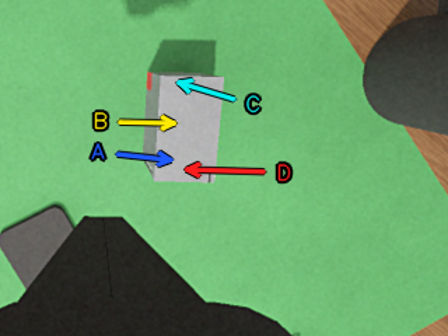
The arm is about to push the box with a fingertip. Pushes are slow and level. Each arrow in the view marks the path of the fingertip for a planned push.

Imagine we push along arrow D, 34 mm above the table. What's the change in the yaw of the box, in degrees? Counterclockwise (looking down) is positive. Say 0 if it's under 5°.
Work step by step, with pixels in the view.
The push goes from [263, 171] to [187, 169].
In the view, it goes mostly left.
The center of mass is at [178, 123].
The push's line passes below the center of mass.
Pushing left, below the center of mass, turns it clockwise.
Answer: -26
